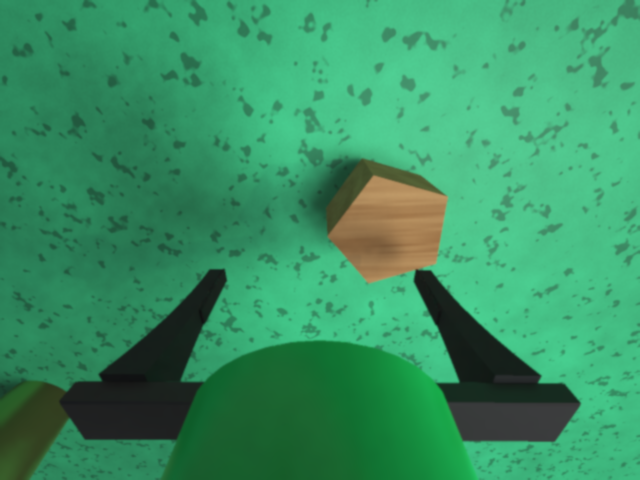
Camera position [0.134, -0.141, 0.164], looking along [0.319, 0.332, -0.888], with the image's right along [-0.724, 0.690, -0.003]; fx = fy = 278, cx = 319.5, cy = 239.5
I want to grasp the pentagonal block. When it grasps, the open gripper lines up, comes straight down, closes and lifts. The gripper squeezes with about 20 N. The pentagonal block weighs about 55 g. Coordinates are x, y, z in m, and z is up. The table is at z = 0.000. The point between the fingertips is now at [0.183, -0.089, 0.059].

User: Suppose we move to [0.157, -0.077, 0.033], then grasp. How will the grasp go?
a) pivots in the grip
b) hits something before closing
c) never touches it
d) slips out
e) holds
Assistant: e

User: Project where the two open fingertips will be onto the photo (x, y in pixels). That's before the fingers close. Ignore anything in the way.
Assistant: [290, 230] and [454, 230]
